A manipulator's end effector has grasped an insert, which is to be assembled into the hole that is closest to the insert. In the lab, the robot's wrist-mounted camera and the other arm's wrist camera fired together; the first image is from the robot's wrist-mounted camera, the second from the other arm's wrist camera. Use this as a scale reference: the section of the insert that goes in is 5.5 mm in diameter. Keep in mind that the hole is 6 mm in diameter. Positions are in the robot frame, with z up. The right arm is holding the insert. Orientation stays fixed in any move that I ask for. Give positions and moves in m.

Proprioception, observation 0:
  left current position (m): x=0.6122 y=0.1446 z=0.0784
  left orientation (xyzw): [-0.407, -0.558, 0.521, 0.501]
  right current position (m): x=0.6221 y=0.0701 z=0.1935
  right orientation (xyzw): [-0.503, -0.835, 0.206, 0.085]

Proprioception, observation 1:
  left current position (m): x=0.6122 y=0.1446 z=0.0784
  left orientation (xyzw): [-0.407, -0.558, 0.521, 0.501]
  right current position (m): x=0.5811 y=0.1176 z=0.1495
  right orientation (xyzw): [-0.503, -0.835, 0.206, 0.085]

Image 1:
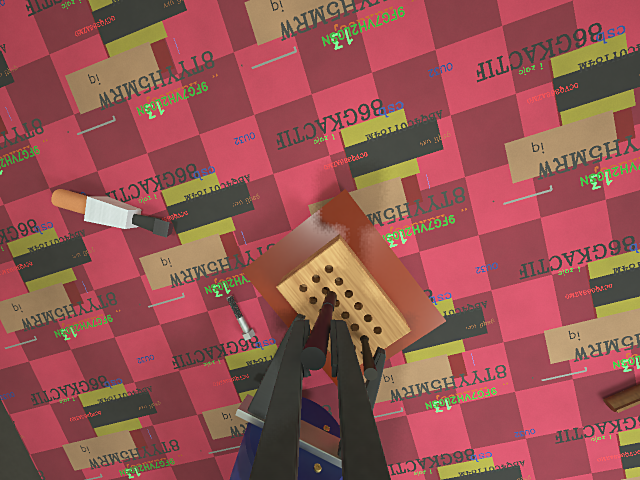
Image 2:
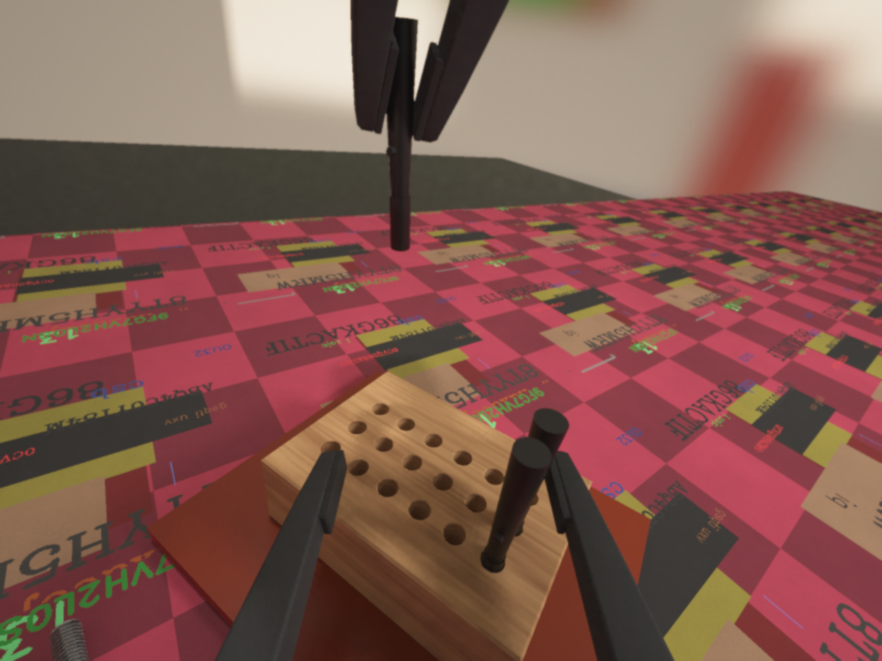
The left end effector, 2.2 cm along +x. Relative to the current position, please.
x=0.0220 y=0.0000 z=0.0000
